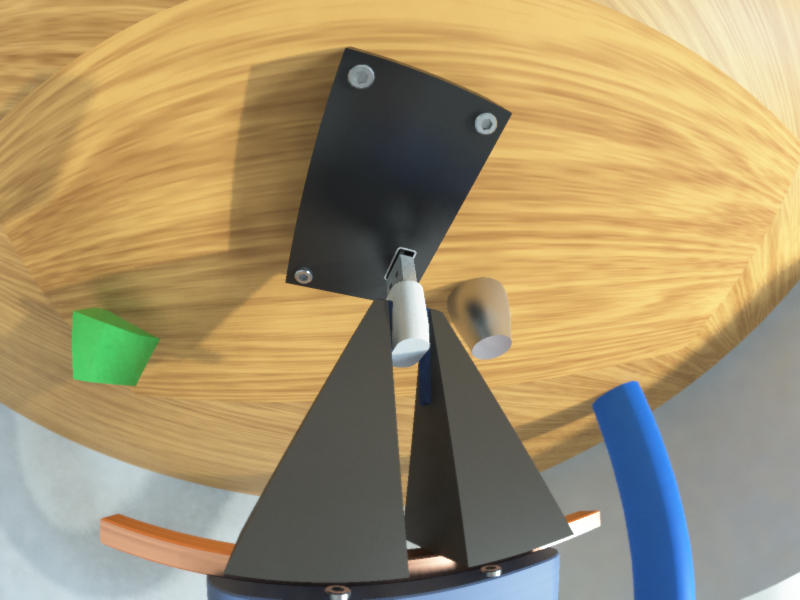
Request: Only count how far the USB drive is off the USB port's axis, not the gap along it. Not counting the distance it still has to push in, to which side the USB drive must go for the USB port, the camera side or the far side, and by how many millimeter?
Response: To the camera side, 1 mm.

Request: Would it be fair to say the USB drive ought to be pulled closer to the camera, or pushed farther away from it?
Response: pulled

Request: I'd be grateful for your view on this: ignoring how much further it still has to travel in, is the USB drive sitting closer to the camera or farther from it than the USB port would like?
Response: farther

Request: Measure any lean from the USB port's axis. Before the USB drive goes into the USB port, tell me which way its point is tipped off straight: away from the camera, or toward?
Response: Toward

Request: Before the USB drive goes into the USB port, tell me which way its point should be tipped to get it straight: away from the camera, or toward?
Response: Away
